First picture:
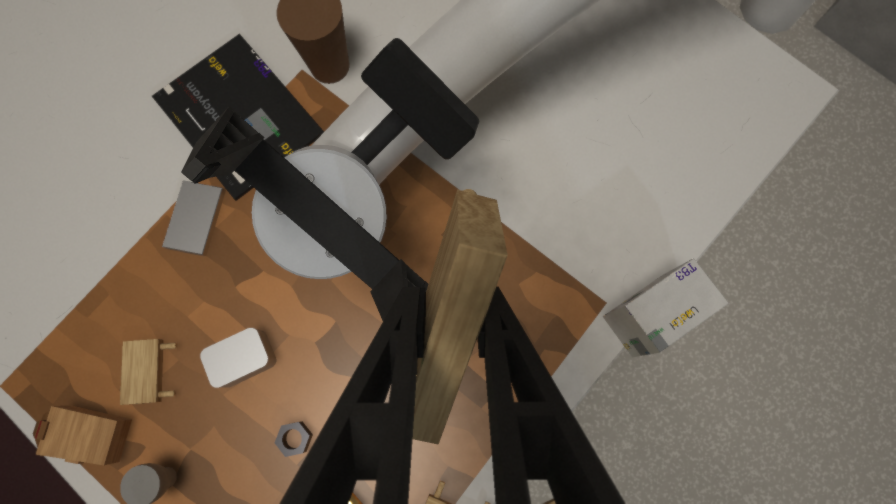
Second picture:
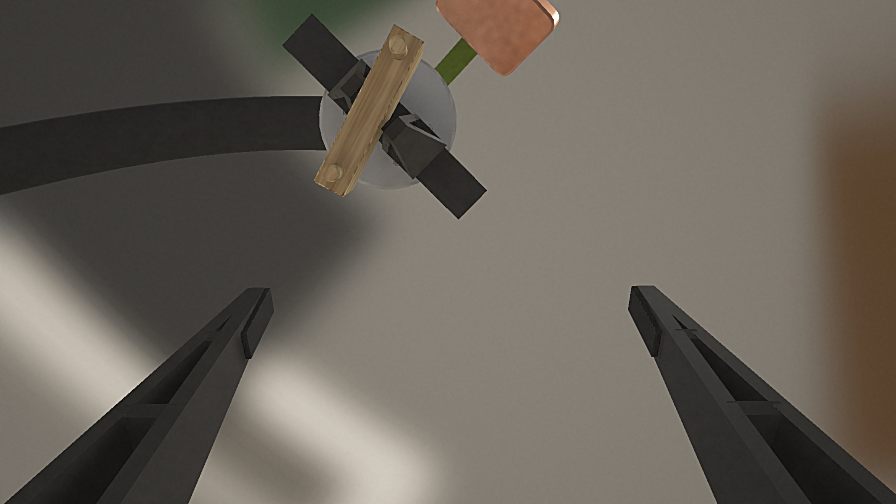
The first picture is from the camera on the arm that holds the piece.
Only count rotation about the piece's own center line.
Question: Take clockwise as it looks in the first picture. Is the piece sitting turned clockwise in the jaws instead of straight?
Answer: Yes
